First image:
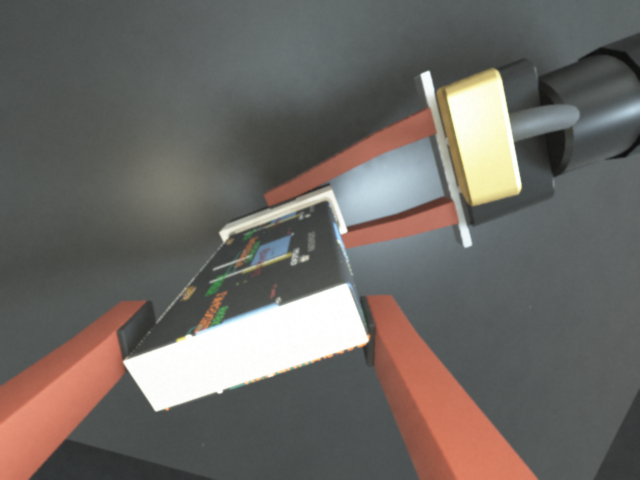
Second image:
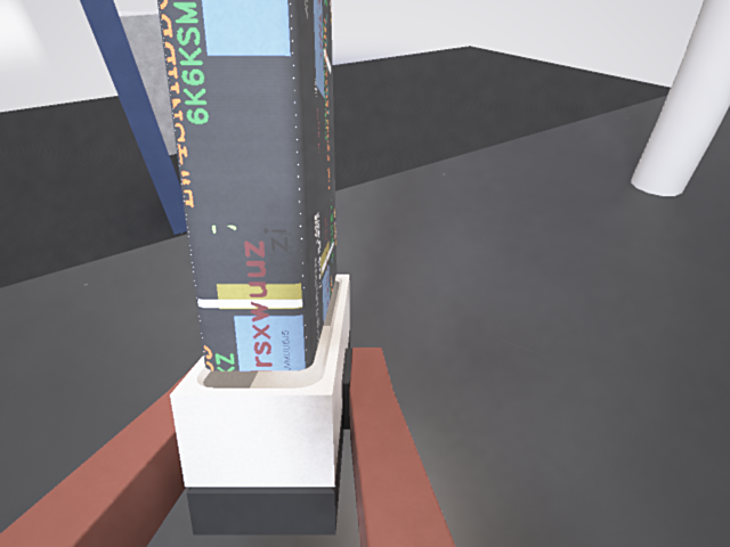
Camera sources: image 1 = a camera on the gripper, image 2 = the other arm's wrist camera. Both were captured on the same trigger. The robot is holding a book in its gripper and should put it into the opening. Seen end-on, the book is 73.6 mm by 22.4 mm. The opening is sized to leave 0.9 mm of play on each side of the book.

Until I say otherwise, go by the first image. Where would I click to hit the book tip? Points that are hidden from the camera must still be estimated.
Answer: (283, 233)

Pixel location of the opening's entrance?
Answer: (283, 232)

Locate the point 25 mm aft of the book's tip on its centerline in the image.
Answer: (279, 244)

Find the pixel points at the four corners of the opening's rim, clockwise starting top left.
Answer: (225, 234), (329, 196), (341, 229), (240, 265)

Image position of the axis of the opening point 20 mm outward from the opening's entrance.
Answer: (280, 240)

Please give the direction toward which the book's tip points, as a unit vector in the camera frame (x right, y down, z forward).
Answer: [-0.02, -0.30, 0.95]

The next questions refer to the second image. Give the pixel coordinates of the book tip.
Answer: (290, 305)

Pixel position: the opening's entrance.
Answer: (291, 313)

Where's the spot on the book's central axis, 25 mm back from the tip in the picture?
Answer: (285, 219)

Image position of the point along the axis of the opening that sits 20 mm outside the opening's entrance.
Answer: (287, 247)

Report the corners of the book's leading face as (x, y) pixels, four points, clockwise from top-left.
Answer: (279, 271), (337, 271), (311, 371), (198, 371)

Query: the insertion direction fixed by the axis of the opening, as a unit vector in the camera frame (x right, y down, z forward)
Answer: [0.00, 0.96, 0.28]

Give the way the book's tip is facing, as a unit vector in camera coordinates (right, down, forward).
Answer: [0.00, 0.96, 0.28]

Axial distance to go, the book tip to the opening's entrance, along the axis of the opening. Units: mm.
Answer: 2.7 mm

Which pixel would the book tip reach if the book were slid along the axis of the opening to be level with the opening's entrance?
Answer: (290, 313)

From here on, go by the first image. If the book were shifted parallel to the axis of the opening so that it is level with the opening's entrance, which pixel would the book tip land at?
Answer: (283, 232)

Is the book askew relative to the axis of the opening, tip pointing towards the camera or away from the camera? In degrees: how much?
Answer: 0 degrees

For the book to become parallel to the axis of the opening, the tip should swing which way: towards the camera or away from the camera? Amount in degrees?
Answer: 0 degrees

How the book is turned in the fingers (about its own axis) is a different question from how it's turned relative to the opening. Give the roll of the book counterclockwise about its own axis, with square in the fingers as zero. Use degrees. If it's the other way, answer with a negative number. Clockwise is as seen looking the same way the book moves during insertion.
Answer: 20
